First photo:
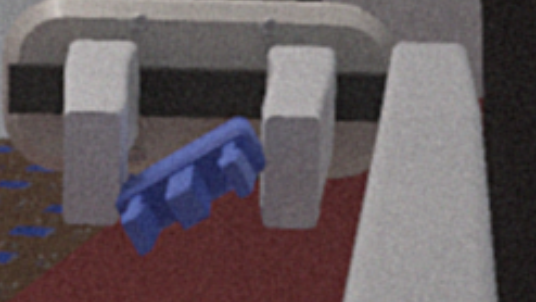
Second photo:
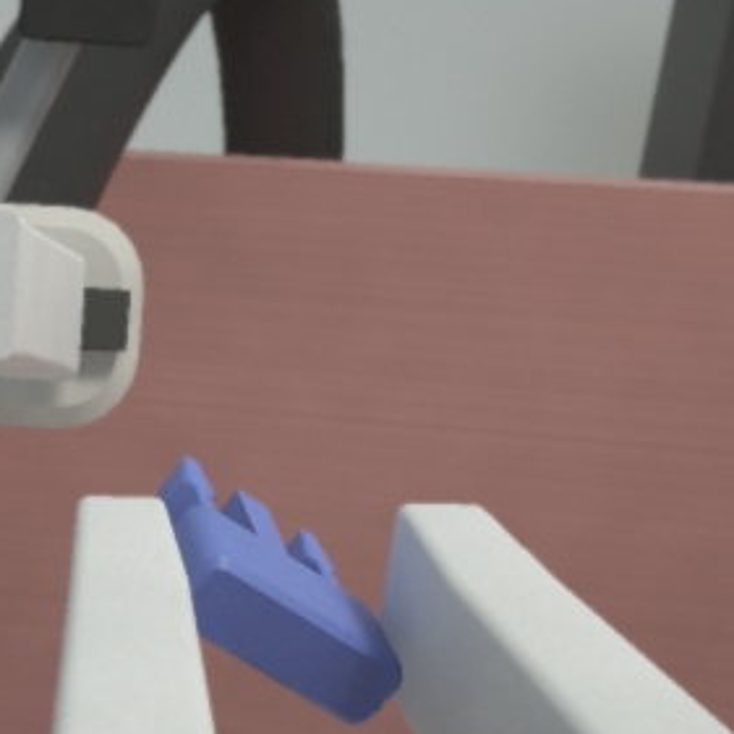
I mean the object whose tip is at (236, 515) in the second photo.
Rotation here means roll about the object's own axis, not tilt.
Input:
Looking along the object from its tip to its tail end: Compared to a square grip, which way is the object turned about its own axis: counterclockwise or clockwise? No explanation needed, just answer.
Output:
counterclockwise
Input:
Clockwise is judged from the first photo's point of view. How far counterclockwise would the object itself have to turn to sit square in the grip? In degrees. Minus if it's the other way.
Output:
-32
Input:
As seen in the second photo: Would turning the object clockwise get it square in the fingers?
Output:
no
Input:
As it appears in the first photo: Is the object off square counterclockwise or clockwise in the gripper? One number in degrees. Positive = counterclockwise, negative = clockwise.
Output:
32
